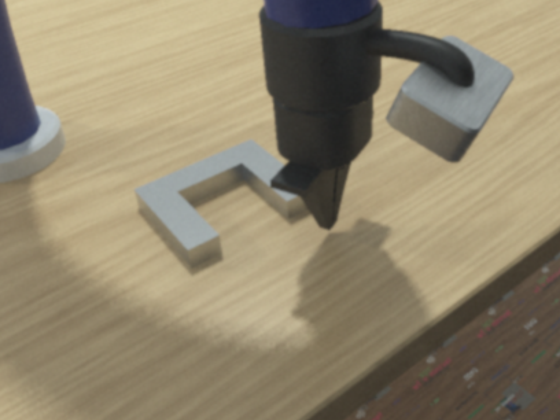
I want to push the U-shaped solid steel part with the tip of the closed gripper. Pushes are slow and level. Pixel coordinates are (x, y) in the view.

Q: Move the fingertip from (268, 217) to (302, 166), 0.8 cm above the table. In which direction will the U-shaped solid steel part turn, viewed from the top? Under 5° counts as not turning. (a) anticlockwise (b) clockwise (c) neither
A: a
